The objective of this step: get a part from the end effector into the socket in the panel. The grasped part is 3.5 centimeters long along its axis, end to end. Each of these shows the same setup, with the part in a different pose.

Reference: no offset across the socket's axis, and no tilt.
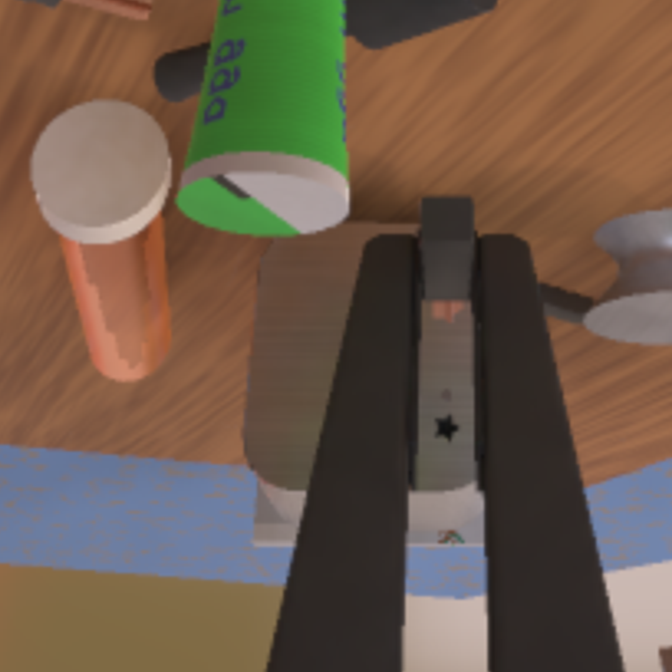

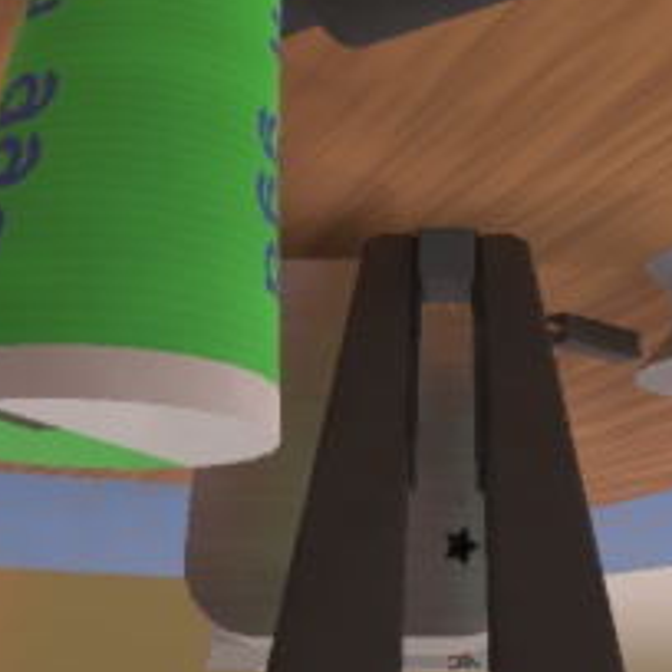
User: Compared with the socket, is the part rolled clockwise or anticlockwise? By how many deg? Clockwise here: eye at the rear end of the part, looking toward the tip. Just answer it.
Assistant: 0.0 degrees
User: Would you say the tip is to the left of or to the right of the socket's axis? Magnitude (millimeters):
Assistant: Left, 1.8 mm
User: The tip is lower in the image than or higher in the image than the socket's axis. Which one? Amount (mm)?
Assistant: Higher, 28.7 mm
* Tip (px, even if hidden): (447, 295)
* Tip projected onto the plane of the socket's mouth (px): (446, 320)

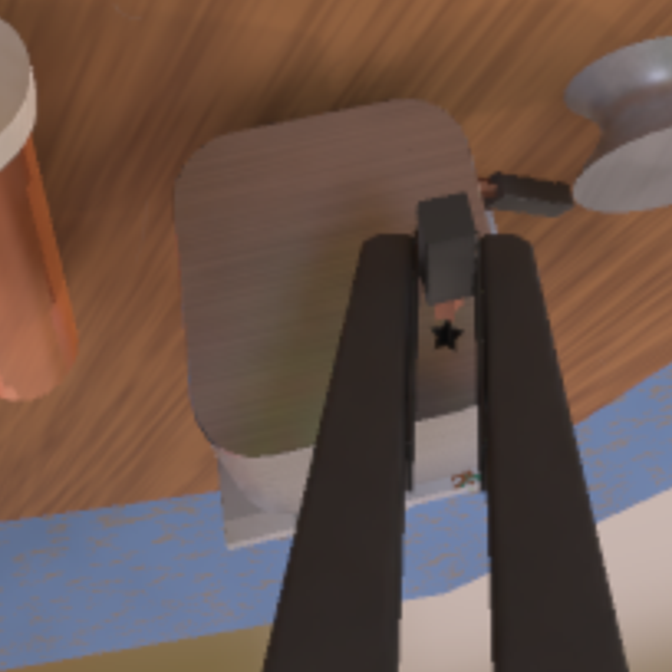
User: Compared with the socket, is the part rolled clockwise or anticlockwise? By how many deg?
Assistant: 0.0 degrees
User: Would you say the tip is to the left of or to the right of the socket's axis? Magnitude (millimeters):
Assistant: 0.0 mm
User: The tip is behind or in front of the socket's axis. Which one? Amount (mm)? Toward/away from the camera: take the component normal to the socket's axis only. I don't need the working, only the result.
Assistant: 0.0 mm
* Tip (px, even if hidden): (446, 310)
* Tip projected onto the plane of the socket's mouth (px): (446, 335)

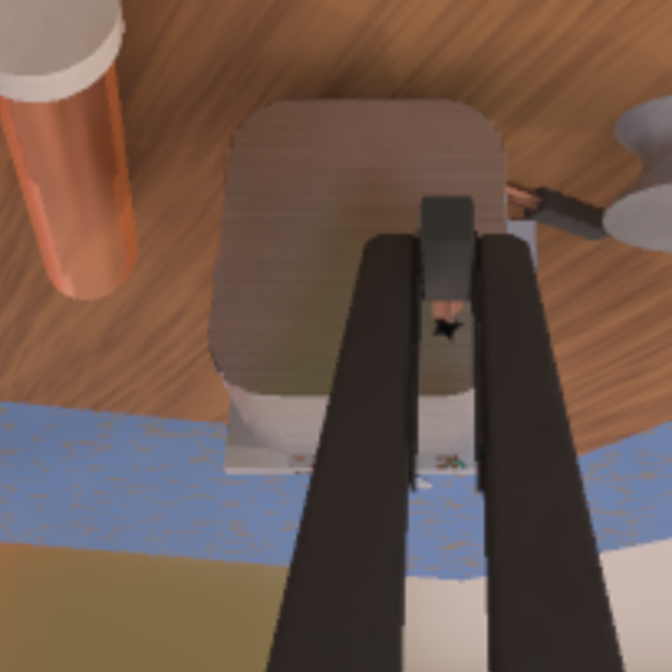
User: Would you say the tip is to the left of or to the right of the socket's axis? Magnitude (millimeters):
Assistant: 0.0 mm
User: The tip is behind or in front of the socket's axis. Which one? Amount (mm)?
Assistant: In front, 5.2 mm
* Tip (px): (446, 310)
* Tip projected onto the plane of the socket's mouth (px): (446, 360)

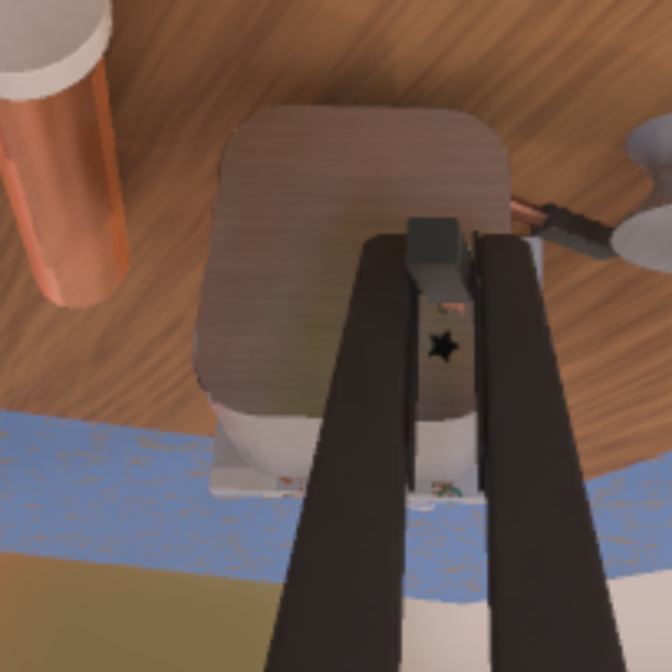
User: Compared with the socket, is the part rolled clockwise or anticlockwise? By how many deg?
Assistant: Anticlockwise, 0.6 degrees
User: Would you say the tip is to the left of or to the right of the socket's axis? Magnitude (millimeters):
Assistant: Right, 2.0 mm
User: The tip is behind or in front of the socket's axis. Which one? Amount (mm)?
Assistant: Behind, 1.4 mm
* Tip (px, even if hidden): (457, 300)
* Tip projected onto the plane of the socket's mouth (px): (456, 336)

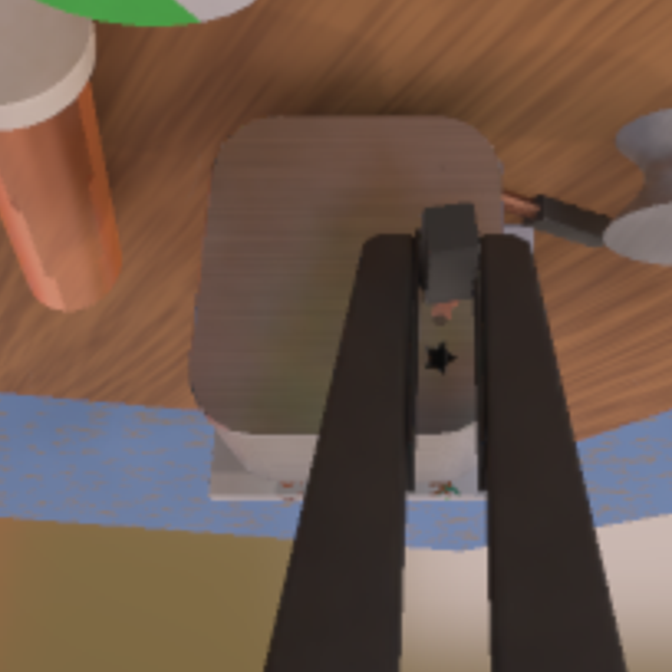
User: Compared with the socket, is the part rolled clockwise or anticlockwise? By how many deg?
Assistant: Anticlockwise, 8.5 degrees
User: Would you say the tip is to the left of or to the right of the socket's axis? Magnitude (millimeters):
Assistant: Right, 0.6 mm
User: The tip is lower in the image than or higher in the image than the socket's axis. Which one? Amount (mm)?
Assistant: Higher, 2.5 mm
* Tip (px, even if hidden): (443, 306)
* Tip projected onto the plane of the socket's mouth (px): (443, 339)

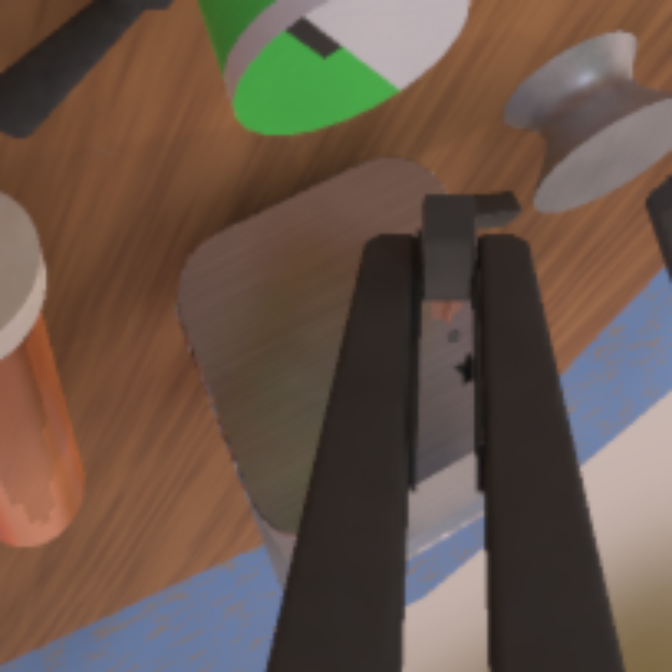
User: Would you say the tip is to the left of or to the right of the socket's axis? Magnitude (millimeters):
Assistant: Left, 4.2 mm
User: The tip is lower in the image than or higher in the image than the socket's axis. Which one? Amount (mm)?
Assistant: Higher, 0.6 mm
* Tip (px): (444, 311)
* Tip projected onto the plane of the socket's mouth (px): (443, 365)

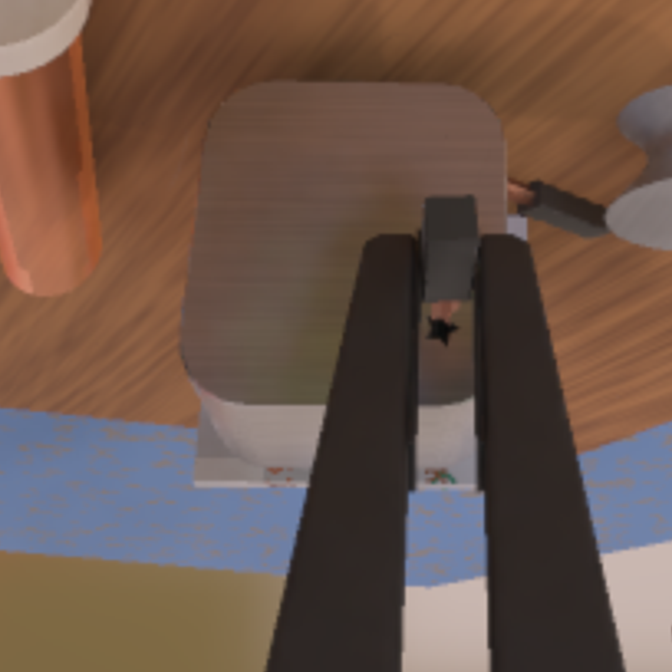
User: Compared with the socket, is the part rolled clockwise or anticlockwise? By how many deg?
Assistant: Anticlockwise, 3.6 degrees
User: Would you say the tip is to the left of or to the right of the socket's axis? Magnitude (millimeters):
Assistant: 0.0 mm
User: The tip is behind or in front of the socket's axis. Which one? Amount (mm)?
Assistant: 0.0 mm
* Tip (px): (443, 310)
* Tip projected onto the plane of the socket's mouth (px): (441, 327)
